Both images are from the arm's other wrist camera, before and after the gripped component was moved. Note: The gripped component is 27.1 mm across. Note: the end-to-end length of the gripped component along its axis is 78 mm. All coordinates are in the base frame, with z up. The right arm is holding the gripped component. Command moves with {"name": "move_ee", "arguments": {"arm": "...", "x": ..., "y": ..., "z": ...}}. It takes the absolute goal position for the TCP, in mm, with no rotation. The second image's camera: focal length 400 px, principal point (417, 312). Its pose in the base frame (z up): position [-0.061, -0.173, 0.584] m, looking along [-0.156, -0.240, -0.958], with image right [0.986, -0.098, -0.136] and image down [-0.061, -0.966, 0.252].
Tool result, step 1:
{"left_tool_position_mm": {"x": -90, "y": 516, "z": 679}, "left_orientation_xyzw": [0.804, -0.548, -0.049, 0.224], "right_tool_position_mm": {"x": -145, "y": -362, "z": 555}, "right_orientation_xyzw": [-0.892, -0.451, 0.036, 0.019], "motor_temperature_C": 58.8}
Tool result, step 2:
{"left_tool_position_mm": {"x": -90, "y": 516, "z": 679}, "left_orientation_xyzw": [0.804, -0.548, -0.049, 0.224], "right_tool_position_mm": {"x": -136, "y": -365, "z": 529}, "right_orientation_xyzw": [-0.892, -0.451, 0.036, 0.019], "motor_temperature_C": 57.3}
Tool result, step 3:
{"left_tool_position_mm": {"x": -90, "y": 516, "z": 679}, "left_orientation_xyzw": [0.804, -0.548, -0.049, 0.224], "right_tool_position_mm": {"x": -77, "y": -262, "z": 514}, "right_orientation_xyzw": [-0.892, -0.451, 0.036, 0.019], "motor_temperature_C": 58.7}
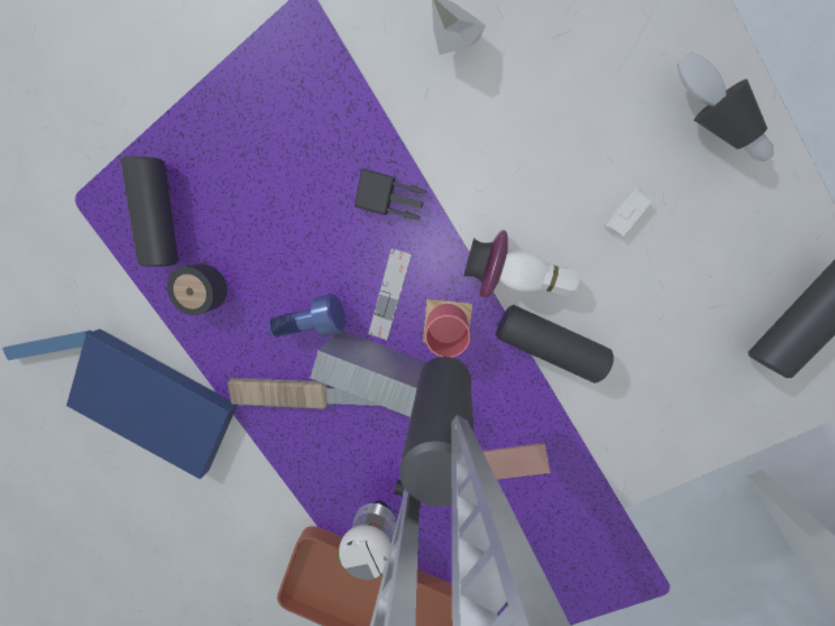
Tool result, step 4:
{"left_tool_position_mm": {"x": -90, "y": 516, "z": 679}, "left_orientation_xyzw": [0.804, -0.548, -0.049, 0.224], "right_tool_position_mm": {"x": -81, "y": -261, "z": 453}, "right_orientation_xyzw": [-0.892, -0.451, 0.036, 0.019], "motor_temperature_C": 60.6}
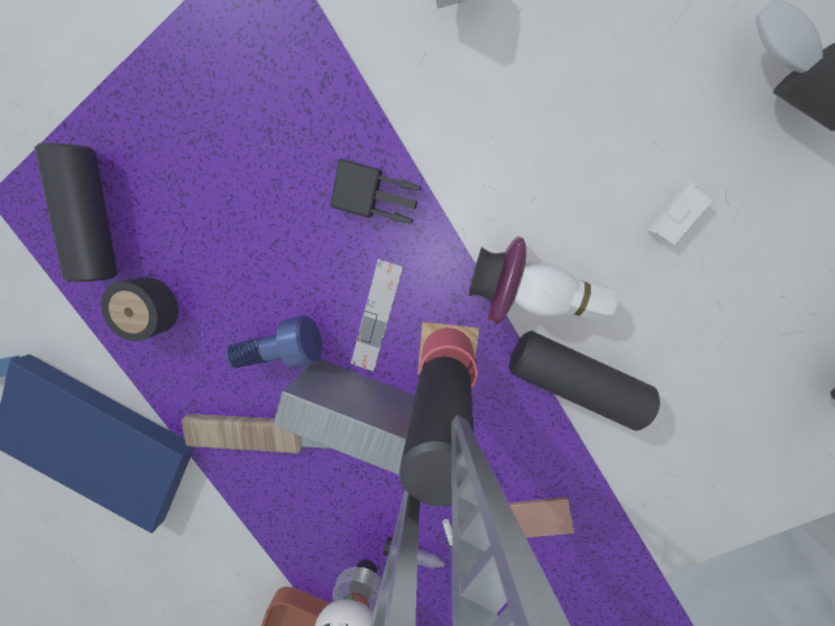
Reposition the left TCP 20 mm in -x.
{"name": "move_ee", "arguments": {"arm": "left", "x": -110, "y": 516, "z": 679}}
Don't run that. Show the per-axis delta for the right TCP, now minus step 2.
{"x": 55, "y": 104, "z": -76}
